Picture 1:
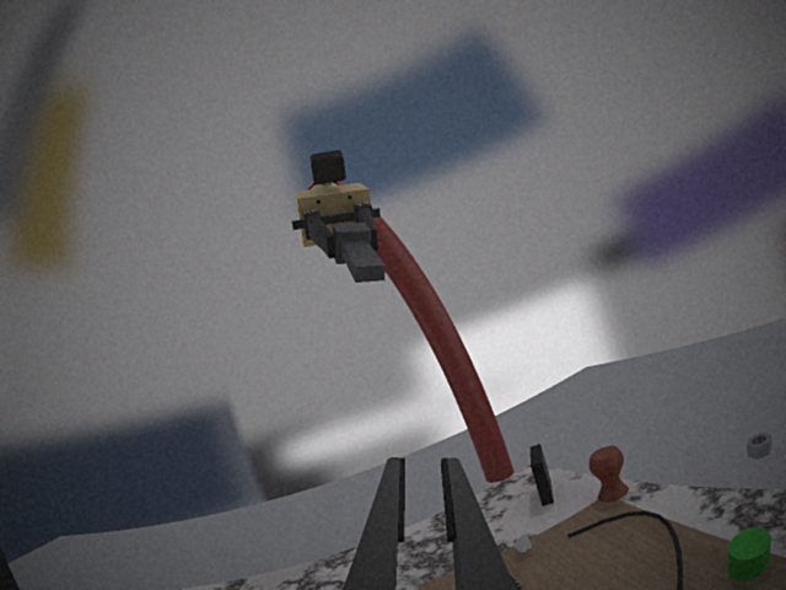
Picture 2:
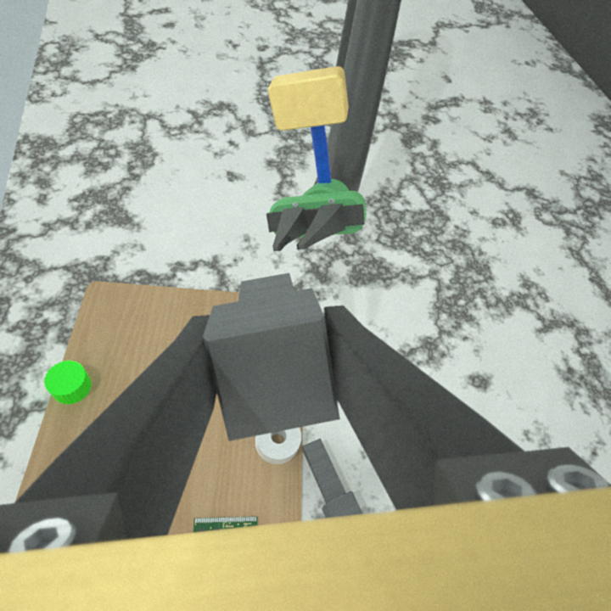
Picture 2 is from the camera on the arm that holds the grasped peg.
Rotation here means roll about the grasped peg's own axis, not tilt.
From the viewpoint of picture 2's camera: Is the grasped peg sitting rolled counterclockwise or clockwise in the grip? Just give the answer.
counterclockwise
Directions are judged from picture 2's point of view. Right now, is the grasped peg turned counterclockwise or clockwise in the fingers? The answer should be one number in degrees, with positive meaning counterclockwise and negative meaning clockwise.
+7
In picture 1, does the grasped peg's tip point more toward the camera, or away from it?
toward
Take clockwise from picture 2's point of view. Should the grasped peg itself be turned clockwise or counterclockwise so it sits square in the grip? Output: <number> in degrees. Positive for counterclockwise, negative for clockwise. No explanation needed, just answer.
-7
